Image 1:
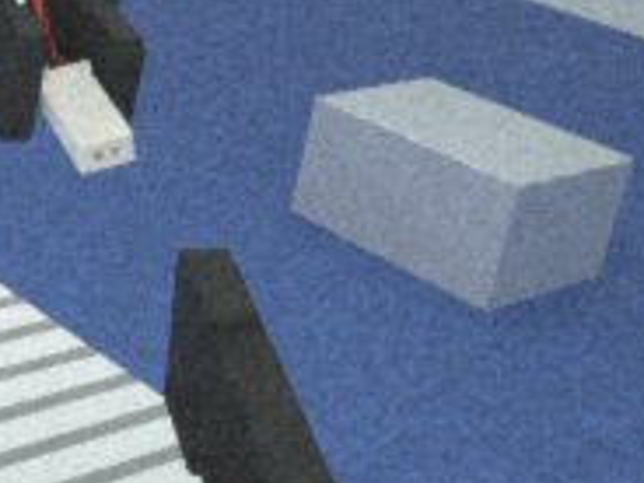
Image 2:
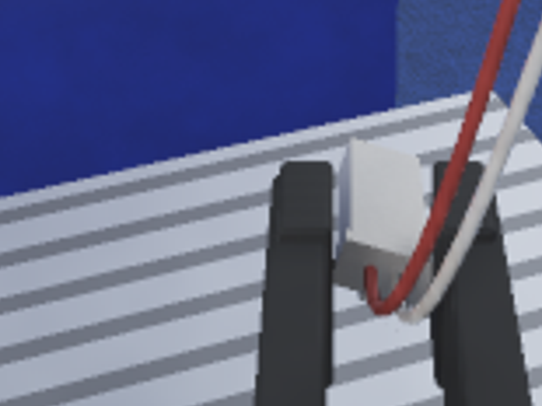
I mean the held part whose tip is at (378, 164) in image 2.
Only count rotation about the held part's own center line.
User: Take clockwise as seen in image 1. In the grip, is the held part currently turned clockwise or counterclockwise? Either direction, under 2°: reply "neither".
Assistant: Counterclockwise
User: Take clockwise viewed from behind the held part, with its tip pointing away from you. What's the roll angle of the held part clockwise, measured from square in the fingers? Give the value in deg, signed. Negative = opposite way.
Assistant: 18.2
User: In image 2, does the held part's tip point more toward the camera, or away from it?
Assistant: Away
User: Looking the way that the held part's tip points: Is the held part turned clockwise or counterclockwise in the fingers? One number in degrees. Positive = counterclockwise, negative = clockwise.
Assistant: -18.2
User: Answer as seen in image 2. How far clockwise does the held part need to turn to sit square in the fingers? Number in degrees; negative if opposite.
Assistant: -18.2
